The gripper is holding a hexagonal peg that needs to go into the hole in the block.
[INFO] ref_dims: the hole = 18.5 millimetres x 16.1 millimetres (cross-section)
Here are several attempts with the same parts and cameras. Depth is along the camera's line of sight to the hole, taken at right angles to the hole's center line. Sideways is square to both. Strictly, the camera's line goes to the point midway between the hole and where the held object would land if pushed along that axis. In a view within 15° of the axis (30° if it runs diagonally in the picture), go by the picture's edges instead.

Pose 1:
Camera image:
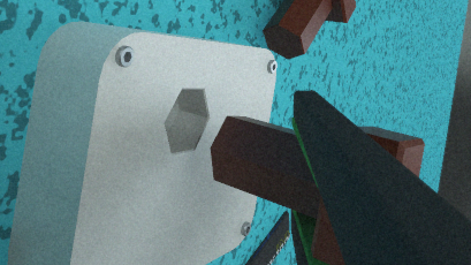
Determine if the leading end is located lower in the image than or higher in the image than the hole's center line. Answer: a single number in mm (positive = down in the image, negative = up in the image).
+3
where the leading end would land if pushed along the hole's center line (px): [193, 135]
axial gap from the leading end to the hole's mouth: 11 mm

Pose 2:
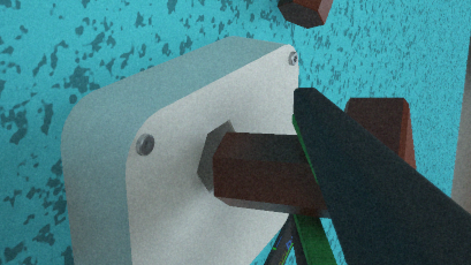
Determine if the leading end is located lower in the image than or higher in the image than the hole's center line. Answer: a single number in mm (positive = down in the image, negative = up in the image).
+2
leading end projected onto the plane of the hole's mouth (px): [211, 163]
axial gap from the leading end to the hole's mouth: 5 mm

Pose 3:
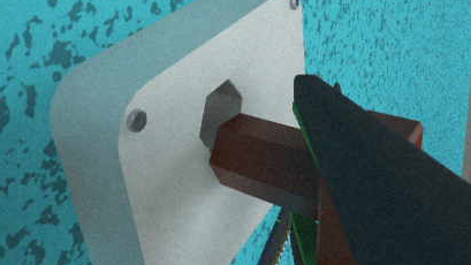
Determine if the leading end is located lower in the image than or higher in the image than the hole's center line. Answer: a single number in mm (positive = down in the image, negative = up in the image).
+7
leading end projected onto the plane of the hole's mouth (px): [226, 146]
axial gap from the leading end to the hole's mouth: 1 mm

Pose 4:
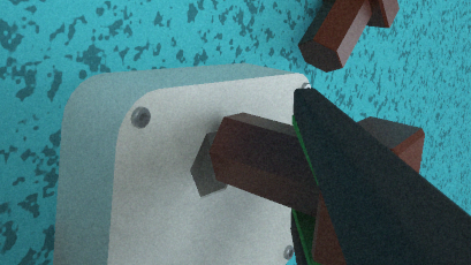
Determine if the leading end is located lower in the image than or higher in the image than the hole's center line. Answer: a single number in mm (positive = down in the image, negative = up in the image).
-5
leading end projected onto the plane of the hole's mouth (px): [218, 141]
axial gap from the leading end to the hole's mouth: 3 mm

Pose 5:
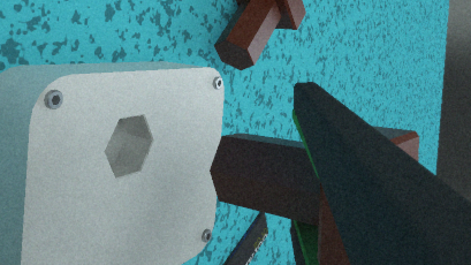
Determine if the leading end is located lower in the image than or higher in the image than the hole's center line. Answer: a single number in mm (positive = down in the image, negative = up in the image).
-2
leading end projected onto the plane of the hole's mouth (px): [143, 142]
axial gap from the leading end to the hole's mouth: 29 mm

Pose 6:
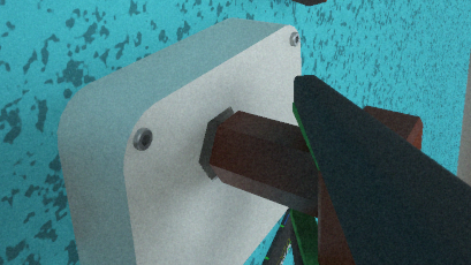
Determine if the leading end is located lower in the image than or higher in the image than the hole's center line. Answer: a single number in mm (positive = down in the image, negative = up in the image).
0
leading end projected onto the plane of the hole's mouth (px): [221, 143]
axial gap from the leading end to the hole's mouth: 2 mm

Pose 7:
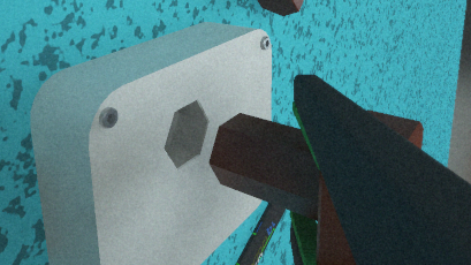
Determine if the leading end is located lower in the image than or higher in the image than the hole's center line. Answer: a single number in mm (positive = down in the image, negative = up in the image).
0
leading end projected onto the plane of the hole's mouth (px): [187, 134]
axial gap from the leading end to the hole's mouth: 13 mm

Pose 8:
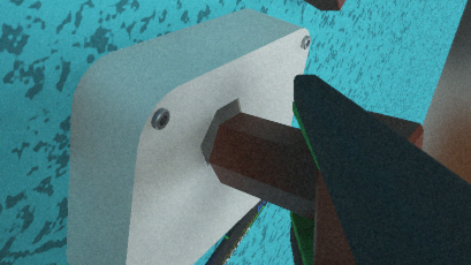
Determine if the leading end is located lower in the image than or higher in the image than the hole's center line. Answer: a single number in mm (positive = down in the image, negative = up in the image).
+2
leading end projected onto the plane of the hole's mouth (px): [216, 139]
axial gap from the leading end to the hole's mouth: 4 mm
